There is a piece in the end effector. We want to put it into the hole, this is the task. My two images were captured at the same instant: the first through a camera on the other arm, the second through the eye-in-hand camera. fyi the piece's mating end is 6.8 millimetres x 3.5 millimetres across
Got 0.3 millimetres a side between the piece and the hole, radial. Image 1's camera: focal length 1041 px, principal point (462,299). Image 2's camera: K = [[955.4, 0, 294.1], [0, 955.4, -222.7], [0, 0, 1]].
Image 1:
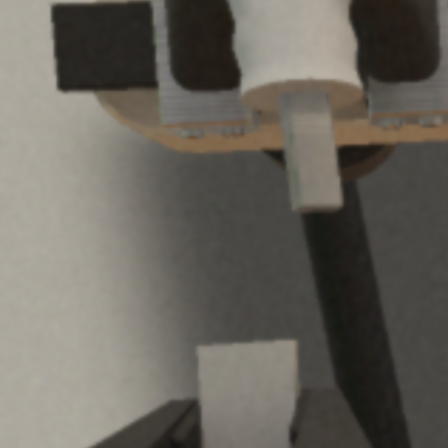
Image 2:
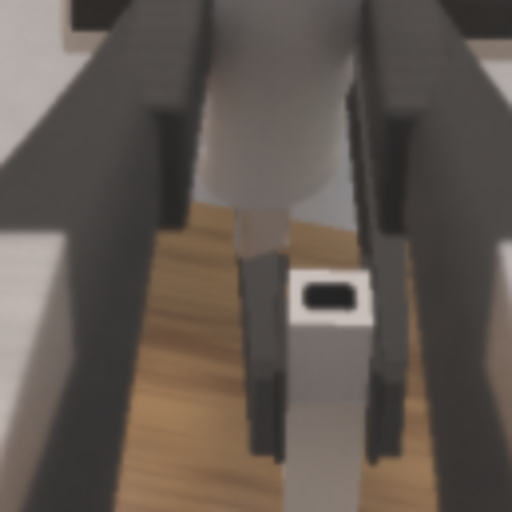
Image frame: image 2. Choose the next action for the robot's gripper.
Swing the piece's back end 4° to the left and 5° away from the viewer, pivoting on its tip. Turn it 23° clockwise, as seen from its back end. Move the piece 9.8 mm to the right and 6.2 mm away from the viewer. Then guide it straight in.
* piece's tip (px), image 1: (318,208)
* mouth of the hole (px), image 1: (248,343)
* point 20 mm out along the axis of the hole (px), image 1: (239,192)
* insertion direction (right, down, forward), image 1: [0.07, 1.00, -0.05]
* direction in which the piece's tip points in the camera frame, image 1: [0.15, 0.98, -0.13]
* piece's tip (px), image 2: (260,242)
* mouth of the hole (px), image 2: (329,296)
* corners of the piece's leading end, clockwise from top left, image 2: (231,238), (279,223), (289,246), (240,262)
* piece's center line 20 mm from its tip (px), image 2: (272,138)
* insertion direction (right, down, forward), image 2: [-0.02, 0.91, 0.42]
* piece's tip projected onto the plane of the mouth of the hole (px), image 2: (259,334)
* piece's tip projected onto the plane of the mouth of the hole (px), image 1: (326,339)
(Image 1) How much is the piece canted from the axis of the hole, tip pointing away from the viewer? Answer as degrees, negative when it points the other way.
-6
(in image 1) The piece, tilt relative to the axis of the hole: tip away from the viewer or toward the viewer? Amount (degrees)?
6° toward
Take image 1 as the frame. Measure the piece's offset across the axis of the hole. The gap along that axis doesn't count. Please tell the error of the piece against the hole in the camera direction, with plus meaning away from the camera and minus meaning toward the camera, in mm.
+5.1 mm
